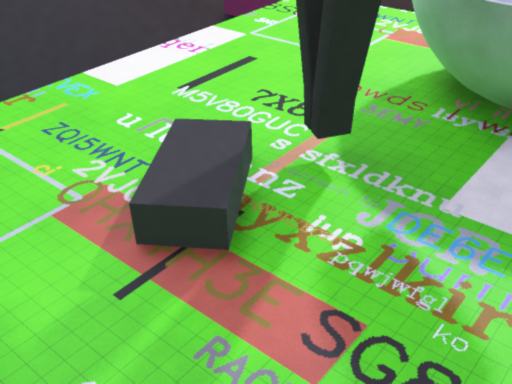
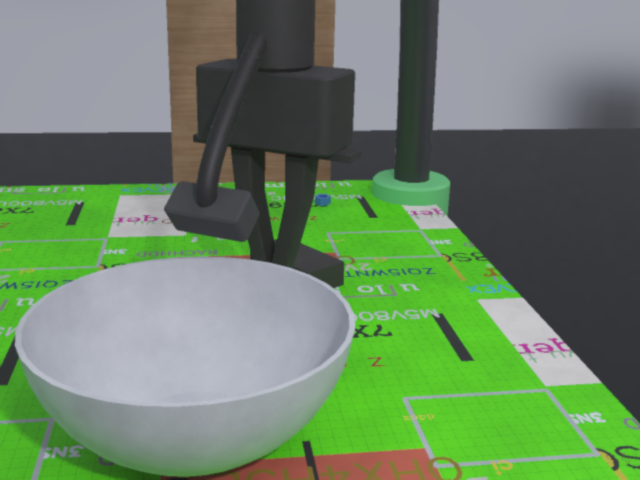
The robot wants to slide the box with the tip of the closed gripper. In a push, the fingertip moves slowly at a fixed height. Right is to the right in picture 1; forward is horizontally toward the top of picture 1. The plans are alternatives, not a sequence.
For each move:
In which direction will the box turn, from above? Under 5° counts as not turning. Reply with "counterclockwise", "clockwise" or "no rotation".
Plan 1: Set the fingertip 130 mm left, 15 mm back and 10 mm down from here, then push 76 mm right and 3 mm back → clockwise
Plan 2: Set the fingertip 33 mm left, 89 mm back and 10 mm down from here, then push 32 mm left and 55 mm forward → clockwise
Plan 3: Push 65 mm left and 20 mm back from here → counterclockwise
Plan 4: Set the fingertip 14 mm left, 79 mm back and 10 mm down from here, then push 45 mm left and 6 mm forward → clockwise
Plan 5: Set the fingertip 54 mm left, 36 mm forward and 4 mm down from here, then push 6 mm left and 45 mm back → no rotation
